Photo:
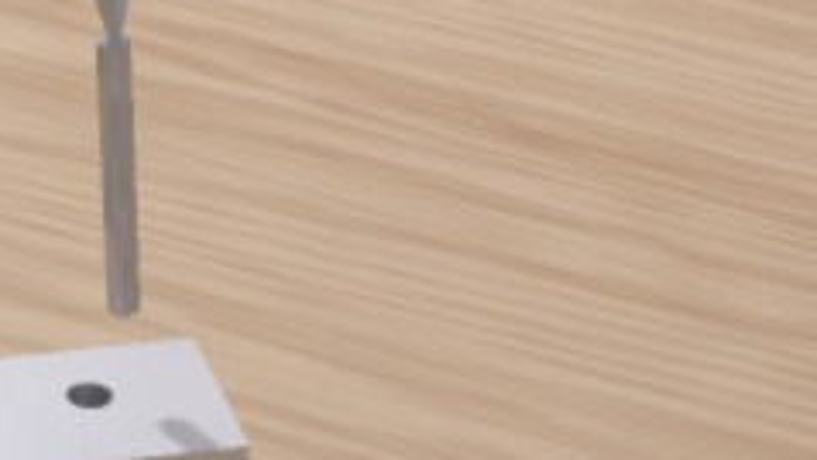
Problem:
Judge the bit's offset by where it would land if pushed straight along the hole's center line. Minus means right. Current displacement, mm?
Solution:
-2.8 mm
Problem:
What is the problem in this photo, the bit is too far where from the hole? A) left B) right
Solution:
B
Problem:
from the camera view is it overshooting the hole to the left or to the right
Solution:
to the right
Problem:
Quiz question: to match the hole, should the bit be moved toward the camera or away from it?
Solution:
Toward it
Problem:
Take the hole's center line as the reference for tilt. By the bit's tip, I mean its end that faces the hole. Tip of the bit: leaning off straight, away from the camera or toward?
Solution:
Toward
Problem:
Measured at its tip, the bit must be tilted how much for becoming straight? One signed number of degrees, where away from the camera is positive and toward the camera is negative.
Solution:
+4°
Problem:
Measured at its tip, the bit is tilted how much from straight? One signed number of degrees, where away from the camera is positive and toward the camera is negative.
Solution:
-4°
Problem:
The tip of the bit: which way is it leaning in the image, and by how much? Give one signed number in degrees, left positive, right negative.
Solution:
-5°
